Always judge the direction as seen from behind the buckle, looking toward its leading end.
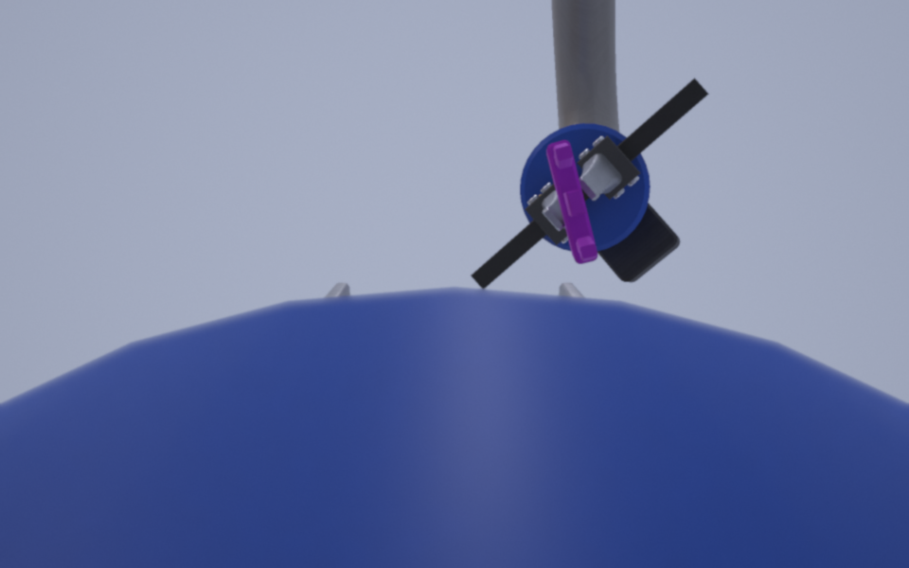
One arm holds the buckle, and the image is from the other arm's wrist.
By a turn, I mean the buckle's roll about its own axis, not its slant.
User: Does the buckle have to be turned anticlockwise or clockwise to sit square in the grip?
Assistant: Clockwise
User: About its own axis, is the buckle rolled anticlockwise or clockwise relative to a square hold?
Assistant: Anticlockwise
